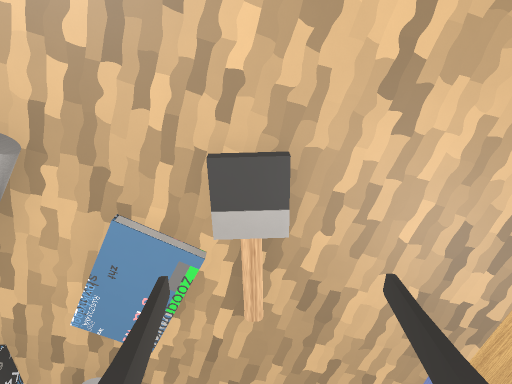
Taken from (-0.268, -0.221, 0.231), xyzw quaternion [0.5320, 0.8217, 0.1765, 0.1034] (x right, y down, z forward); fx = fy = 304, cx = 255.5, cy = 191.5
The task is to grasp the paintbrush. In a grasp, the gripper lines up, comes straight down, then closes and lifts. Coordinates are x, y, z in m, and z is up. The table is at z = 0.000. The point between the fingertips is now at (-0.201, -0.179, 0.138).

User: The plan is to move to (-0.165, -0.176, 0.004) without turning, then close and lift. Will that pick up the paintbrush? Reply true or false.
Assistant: true

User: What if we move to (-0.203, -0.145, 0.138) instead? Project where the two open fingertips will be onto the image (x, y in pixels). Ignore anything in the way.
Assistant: (252, 307) and (457, 304)

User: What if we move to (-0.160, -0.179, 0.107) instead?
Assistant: (159, 300) and (317, 298)

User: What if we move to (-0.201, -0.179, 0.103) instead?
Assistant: (186, 235) and (355, 234)

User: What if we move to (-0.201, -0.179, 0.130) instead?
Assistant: (174, 269) and (376, 267)

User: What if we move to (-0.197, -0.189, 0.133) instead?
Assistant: (144, 274) and (353, 271)

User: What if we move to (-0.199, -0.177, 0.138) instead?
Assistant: (172, 289) and (386, 286)

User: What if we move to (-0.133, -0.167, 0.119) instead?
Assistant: (160, 360) and (317, 358)

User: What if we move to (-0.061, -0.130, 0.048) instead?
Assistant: (199, 350) and (297, 348)
